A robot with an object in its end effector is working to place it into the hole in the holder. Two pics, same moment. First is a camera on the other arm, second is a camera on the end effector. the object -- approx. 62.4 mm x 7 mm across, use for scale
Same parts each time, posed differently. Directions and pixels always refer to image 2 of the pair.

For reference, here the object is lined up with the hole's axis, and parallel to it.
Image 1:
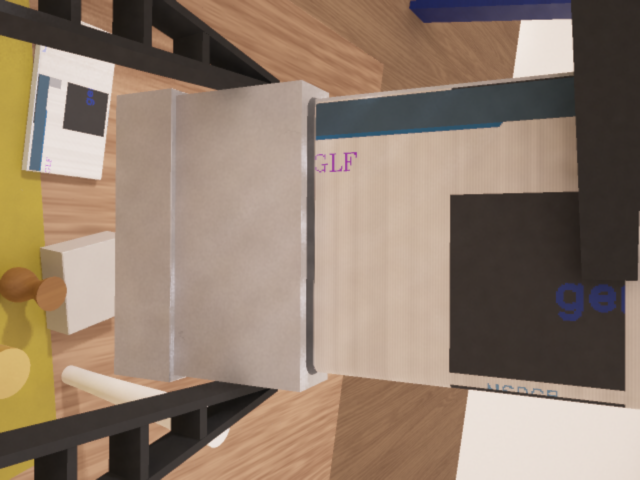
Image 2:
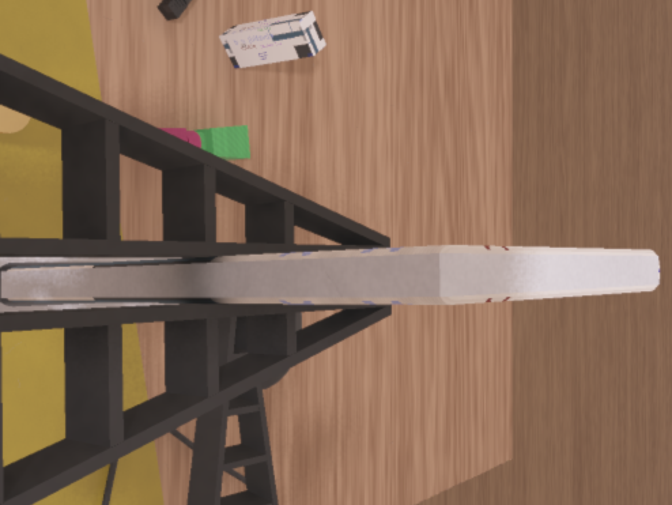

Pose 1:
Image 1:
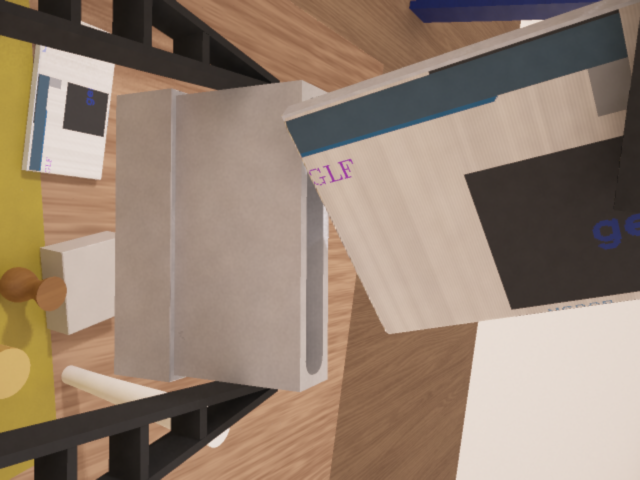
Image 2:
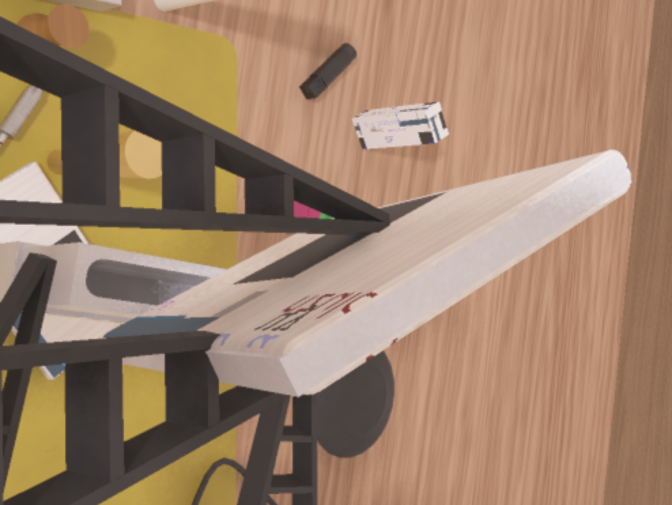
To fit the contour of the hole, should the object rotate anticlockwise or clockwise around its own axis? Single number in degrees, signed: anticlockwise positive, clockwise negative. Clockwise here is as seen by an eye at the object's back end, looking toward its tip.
-36
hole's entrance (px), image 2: [216, 296]
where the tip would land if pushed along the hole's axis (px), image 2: [213, 286]

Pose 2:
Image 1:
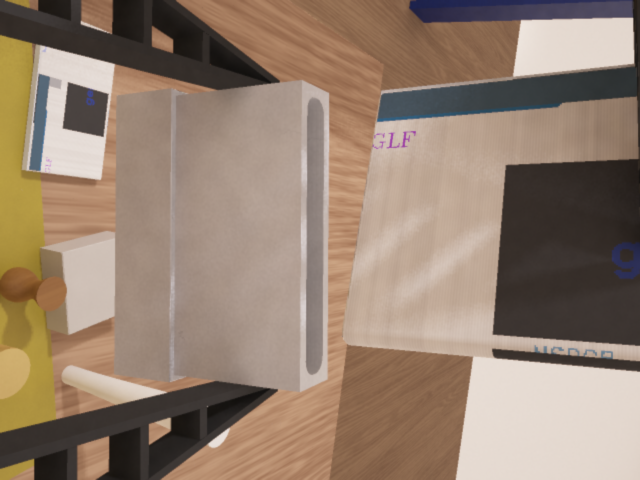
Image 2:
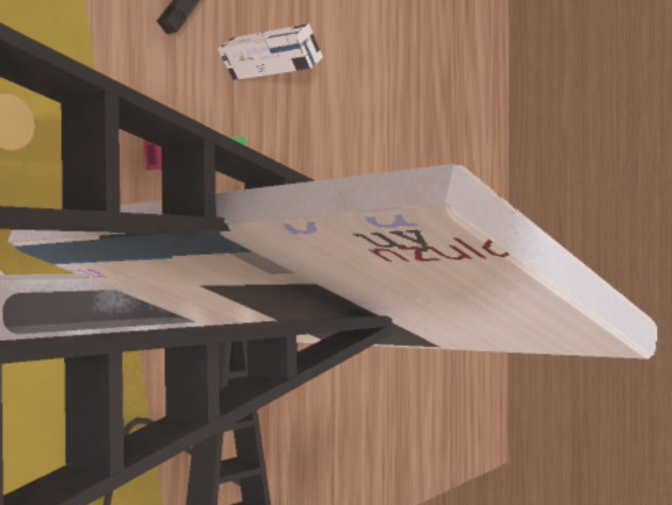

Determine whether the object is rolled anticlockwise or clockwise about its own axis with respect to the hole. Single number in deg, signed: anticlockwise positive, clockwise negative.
-22
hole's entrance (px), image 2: [142, 307]
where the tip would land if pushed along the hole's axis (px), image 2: [119, 286]

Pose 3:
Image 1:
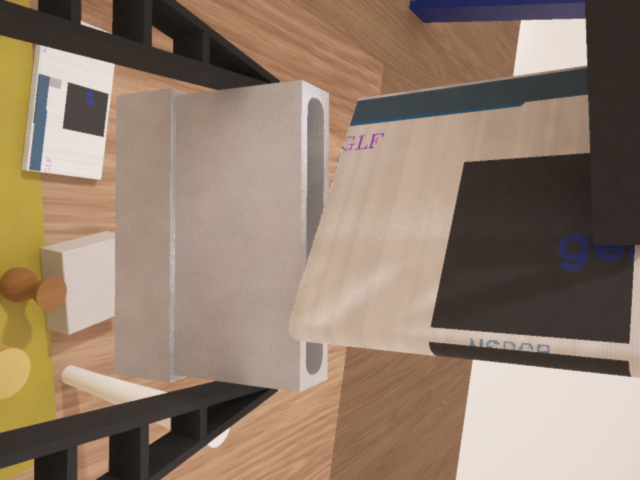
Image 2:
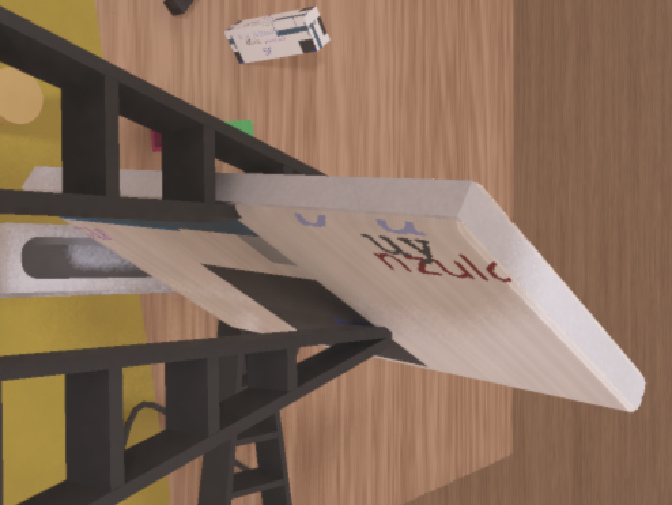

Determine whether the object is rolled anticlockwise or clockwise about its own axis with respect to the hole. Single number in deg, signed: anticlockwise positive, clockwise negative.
-29
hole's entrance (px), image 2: [161, 258]
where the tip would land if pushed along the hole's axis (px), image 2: [138, 256]
